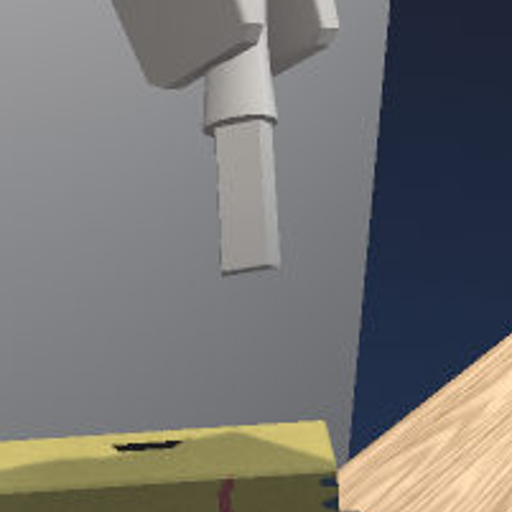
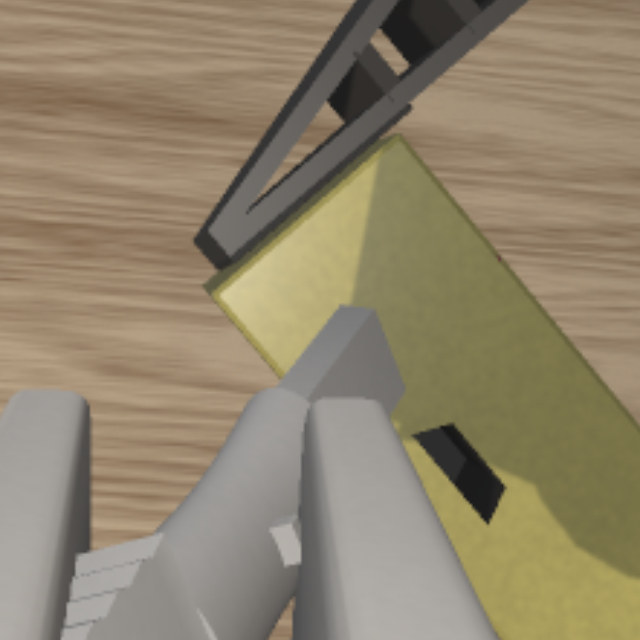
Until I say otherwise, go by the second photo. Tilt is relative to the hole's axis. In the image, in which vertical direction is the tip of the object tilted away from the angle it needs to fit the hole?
Up

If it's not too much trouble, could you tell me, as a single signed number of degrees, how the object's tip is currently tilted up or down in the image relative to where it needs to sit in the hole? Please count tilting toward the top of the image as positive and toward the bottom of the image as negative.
+17°

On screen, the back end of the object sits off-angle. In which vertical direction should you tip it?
Up

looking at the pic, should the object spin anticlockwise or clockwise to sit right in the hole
anticlockwise

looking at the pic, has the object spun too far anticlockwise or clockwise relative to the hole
clockwise

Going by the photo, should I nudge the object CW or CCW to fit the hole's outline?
Nudge it 20° CCW.

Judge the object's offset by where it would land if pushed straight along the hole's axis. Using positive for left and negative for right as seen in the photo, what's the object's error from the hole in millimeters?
+8.5 mm

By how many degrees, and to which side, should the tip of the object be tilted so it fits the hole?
20° to the left

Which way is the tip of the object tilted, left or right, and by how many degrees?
Right, 20 degrees

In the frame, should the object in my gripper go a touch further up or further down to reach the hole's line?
down
